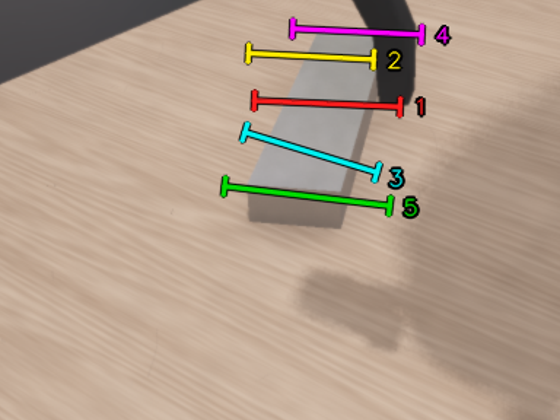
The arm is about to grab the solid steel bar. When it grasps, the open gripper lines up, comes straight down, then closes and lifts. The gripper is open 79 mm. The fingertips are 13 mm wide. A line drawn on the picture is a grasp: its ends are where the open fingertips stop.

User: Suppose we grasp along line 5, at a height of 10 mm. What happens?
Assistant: It swings in the fingers, since they grip too far from its center of mass.
